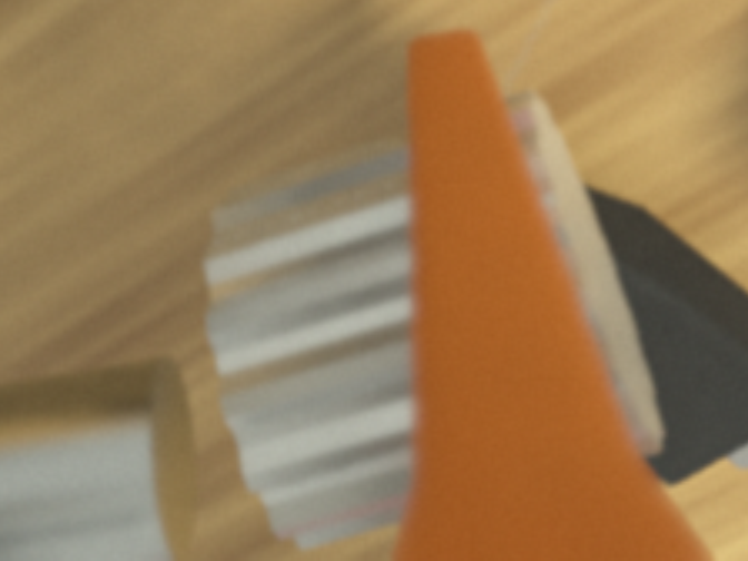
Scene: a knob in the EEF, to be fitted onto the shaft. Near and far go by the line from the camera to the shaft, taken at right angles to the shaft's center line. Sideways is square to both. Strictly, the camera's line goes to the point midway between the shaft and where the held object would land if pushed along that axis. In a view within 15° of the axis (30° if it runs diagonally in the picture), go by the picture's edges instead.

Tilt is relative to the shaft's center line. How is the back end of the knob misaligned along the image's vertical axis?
Tilted up
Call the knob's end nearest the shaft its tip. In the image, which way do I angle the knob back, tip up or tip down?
Tip up
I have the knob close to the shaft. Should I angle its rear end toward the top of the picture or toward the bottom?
Bottom
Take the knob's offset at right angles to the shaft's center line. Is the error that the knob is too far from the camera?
Yes
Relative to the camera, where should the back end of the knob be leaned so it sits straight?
Away from the camera
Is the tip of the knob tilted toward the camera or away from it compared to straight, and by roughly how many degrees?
Away from the camera, 9°
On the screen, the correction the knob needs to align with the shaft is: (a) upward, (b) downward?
(b) downward
